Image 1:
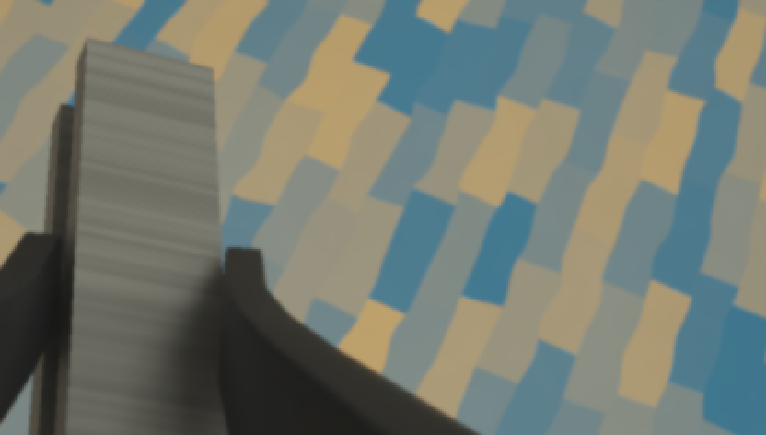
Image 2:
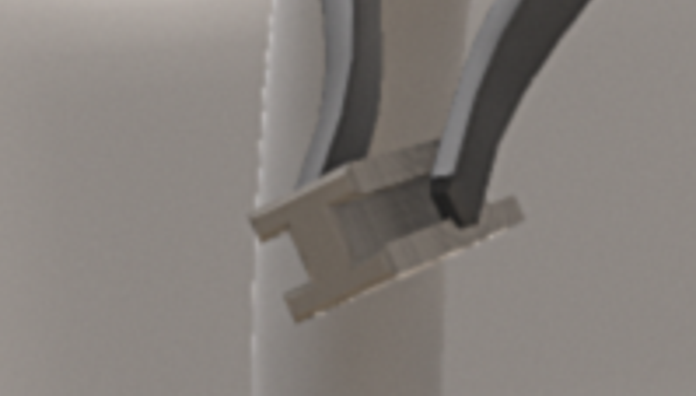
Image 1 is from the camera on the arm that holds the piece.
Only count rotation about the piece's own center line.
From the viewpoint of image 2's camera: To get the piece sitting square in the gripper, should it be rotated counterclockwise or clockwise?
clockwise
